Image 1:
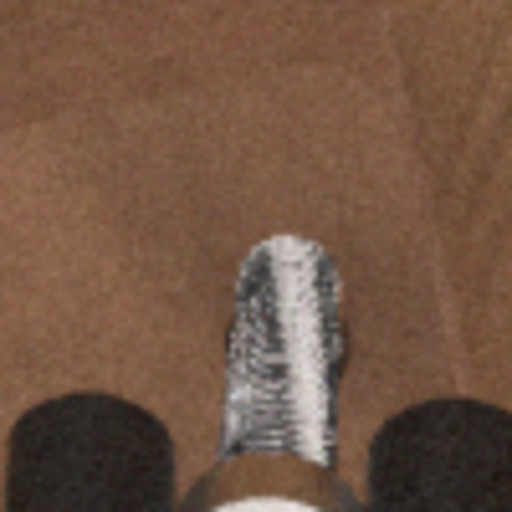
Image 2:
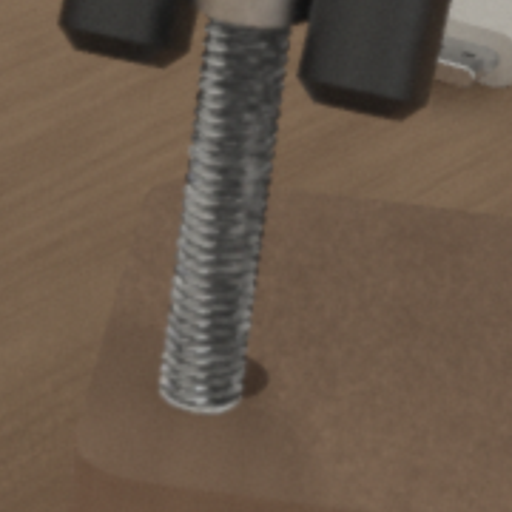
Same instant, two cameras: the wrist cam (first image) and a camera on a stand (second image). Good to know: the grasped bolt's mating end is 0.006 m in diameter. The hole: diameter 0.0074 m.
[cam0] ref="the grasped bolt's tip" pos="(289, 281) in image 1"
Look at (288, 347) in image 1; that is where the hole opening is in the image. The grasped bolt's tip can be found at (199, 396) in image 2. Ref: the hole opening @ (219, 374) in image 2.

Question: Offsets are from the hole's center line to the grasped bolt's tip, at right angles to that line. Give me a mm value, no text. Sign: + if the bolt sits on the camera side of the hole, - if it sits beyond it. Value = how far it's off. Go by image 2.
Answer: 4.0
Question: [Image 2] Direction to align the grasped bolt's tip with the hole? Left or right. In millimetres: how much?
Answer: right, 1.3 mm
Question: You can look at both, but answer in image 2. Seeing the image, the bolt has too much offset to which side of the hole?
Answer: The left
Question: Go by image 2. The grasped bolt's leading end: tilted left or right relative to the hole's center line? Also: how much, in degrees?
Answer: left, 1°
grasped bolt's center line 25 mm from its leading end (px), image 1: (274, 487)
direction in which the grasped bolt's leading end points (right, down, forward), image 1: [0.04, -0.51, 0.86]
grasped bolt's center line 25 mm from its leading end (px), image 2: (242, 74)
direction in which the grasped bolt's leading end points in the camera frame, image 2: [-0.09, 0.88, 0.46]
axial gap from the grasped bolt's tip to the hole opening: 0.2 mm
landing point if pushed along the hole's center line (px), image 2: (198, 398)
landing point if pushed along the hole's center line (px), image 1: (289, 280)
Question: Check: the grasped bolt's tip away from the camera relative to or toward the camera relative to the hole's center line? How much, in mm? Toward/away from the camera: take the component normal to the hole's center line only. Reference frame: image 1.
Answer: toward, 4.2 mm
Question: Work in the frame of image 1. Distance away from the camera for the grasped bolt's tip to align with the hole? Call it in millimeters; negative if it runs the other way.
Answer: 4.2
